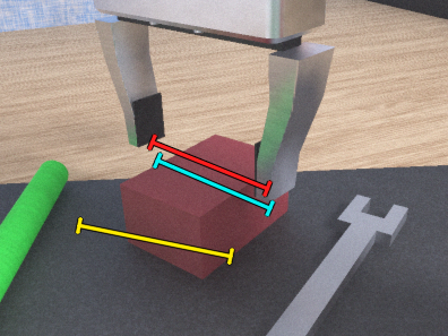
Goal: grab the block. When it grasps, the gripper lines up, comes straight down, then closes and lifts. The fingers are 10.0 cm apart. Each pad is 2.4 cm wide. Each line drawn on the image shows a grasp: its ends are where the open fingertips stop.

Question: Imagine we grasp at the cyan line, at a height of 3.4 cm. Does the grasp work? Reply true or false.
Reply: true
